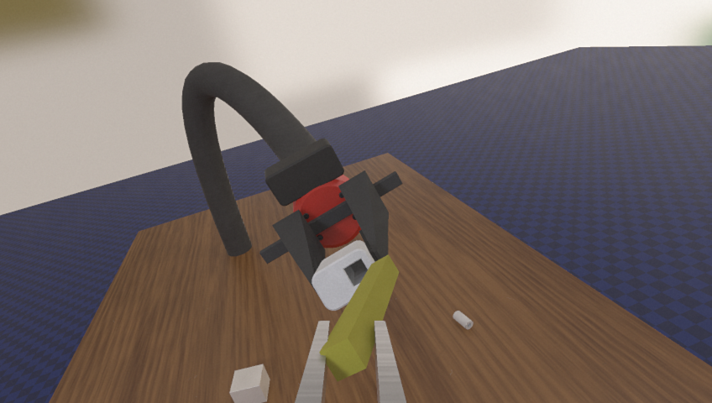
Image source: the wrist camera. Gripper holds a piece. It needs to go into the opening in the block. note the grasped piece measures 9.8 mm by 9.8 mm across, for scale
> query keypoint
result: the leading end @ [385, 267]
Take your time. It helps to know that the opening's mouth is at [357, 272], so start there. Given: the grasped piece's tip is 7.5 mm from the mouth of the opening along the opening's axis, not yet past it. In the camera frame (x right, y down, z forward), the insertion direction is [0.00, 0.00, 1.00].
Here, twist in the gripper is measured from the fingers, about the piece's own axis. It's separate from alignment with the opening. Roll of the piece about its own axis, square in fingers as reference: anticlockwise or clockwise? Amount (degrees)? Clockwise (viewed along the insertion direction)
32 deg anticlockwise
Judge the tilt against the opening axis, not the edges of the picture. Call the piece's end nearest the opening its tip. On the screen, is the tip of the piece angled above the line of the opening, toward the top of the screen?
Yes
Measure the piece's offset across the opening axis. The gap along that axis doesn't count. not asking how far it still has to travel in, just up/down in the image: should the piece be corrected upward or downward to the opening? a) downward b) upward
a
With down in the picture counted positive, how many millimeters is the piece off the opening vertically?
-3.7 mm
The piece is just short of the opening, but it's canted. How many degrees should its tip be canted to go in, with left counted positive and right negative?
+13°
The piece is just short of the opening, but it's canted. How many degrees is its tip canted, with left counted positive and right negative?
-13°
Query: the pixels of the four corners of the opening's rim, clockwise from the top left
[343, 269], [361, 258], [371, 276], [354, 286]
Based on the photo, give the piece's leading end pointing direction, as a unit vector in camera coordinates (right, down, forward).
[0.22, -0.15, 0.96]
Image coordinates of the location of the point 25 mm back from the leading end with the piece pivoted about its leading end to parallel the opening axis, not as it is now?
[389, 278]
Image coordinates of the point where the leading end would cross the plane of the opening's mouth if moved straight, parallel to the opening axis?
[384, 265]
